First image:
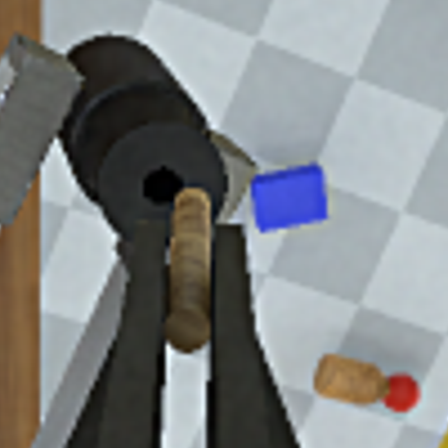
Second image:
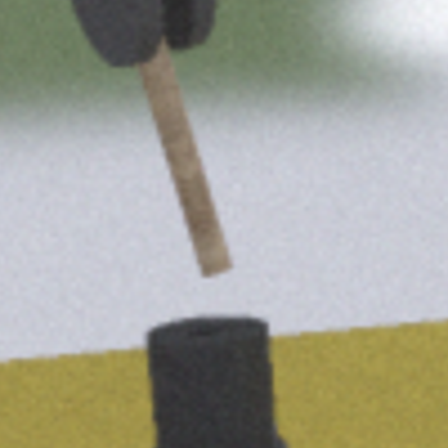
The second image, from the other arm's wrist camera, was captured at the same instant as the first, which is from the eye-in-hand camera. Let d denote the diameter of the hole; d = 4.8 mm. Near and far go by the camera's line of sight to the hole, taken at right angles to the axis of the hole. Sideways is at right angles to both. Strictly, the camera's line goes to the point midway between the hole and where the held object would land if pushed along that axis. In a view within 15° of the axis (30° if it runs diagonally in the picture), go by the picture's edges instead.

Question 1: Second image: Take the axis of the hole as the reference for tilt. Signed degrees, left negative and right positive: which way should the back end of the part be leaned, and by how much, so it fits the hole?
+12°

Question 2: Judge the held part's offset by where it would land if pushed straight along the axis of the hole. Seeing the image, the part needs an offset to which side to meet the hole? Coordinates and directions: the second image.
The left

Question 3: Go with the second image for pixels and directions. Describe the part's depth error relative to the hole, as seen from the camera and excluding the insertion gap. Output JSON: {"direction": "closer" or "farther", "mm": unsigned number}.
{"direction": "farther", "mm": 1}

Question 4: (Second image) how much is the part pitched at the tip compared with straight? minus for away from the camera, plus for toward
-2°

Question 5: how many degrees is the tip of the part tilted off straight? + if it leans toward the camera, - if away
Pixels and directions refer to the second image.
-2°
